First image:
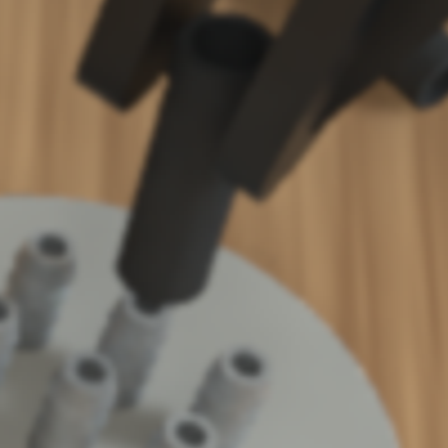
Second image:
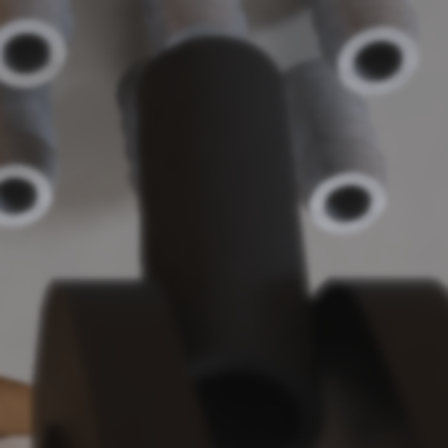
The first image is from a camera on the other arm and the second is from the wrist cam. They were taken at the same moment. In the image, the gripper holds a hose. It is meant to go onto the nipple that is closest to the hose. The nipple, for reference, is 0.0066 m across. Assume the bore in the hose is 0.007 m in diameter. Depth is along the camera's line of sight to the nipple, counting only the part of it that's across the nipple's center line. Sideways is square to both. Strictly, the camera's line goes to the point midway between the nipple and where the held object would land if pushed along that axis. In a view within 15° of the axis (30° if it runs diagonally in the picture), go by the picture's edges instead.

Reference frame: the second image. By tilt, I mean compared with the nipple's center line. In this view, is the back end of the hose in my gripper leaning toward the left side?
Yes
